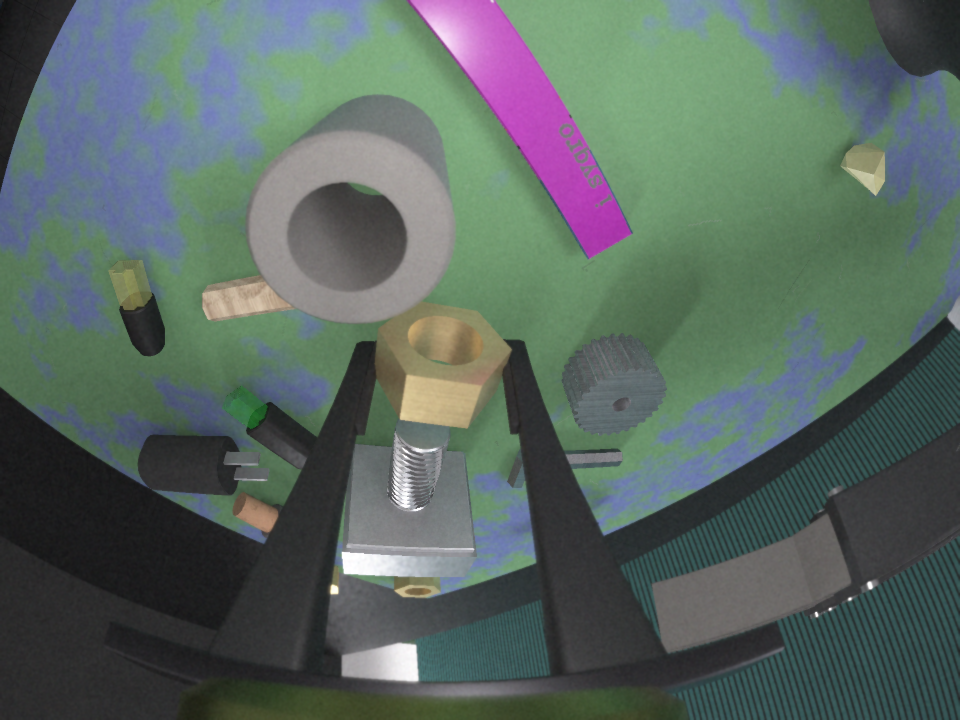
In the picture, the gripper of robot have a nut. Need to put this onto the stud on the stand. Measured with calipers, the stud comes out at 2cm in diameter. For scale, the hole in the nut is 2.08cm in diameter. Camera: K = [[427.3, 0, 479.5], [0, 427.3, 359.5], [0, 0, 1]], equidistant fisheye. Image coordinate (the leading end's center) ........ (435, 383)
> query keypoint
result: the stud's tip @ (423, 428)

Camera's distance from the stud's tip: 14.8 cm
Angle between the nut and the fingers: 86 degrees
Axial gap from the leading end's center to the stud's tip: 26.3 mm
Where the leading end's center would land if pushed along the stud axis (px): (423, 437)
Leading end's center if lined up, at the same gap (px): (435, 373)
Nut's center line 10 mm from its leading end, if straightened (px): (441, 358)
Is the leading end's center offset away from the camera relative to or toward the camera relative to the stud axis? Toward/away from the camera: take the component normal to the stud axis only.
Toward
